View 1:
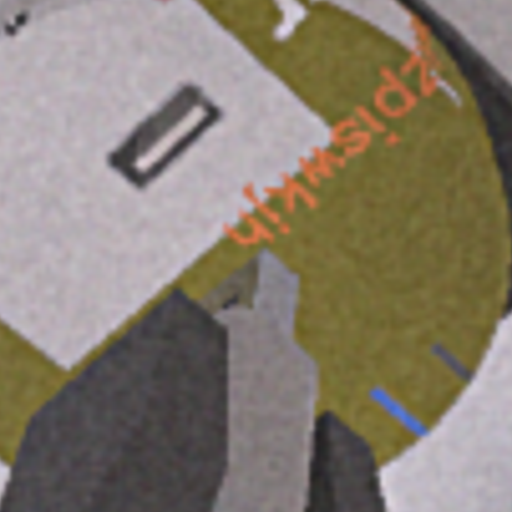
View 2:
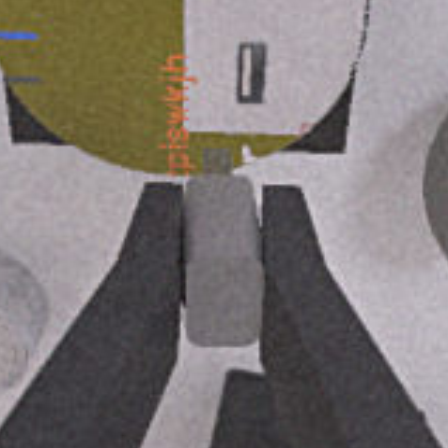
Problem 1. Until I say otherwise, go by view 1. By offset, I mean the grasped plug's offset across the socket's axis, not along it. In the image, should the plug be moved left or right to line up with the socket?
Left
